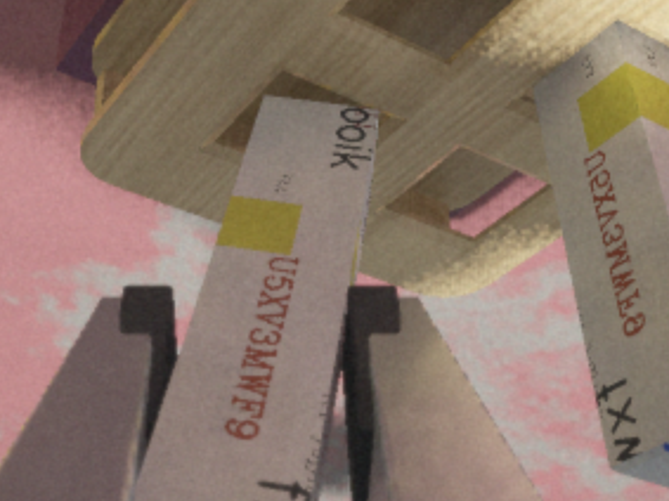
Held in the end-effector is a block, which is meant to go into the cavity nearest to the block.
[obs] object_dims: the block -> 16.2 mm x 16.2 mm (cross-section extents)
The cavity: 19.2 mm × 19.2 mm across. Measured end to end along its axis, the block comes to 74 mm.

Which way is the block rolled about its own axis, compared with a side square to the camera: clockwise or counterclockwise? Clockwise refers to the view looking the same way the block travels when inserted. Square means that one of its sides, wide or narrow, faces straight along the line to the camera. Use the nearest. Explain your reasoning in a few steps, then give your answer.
Across its leading end, its midline runs from (268, 139) to (370, 152)
Square to the camera, that would run from (269, 133) to (369, 158)
So it's rolled about 8° counterclockwise
Final answer: counterclockwise

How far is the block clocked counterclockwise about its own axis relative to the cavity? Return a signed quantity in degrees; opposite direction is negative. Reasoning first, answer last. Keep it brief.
Across its leading end, its midline runs from (268, 139) to (370, 152)
Matched to the cavity, that would run from (277, 118) to (360, 173)
So it's rolled about 32° counterclockwise
Final answer: 32

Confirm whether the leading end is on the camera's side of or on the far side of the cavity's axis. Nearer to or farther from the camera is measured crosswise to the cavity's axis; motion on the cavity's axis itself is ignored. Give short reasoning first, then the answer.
Leading end at (319, 145), cavity at (301, 135)
Gap along the axis ≈ 4.9 mm
Pushed straight in, it lands at (317, 119)
Its miss has a component of 15.0 px towards the camera
Scale that way ≈ 4.29 px/mm
Offset = 15.0 / 4.29 = 3.5 mm
Final answer: camera's side

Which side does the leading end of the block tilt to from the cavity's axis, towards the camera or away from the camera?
away

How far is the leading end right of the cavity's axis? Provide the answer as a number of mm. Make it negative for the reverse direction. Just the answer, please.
2.5

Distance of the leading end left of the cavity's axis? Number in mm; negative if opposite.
-2.5

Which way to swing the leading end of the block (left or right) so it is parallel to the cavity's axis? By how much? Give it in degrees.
left, 10°

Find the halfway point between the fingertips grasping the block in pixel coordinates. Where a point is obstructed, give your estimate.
(260, 326)

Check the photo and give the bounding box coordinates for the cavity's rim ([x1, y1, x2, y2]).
[213, 76, 391, 188]

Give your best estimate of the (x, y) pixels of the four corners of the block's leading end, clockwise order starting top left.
(270, 97), (374, 110), (366, 192), (267, 179)

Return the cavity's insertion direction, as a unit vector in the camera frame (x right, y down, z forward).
[0.00, -0.77, 0.63]

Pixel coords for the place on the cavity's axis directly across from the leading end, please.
(302, 161)
